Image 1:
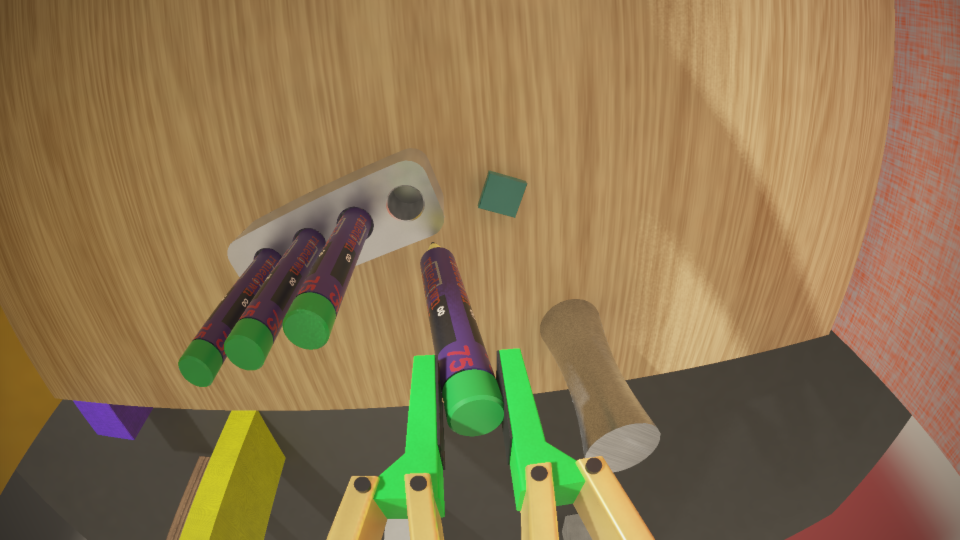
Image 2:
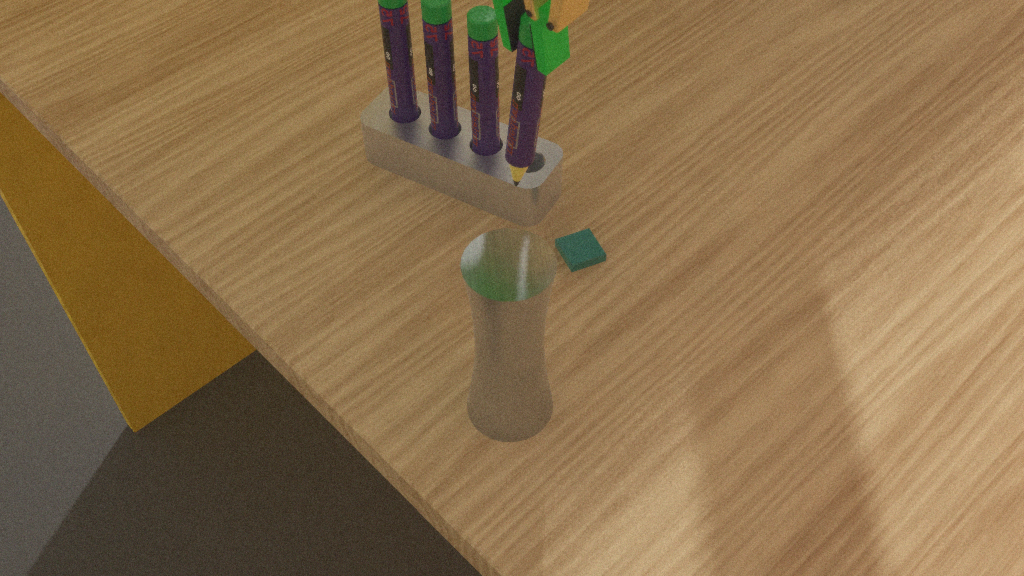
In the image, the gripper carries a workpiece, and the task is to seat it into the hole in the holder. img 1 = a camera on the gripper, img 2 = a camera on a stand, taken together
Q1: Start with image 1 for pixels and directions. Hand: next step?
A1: Tilt the workpiece's rear end 6° left and 2° farther from the camera, pivoting on its leading end. Shift the workpiece 19 mm left and 21 mm closer to the camera. Then push it straight in.
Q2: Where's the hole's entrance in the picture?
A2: [405, 203]
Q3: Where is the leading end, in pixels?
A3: [432, 243]
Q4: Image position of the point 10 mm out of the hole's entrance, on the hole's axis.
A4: [403, 209]
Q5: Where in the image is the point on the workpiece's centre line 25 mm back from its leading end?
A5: [437, 261]
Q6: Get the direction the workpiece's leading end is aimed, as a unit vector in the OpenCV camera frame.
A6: [-0.18, -0.47, 0.86]
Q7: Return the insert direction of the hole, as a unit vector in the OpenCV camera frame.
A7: [-0.07, -0.50, 0.87]
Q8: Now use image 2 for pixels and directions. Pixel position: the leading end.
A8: [516, 185]
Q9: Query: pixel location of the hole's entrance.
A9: [528, 160]
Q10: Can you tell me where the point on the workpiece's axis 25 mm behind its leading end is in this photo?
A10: [519, 159]
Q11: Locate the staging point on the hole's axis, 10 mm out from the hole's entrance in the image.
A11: [528, 149]
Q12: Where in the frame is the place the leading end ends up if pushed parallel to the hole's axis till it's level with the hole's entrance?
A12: [516, 189]
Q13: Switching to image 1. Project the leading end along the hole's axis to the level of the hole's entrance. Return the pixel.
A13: [432, 240]
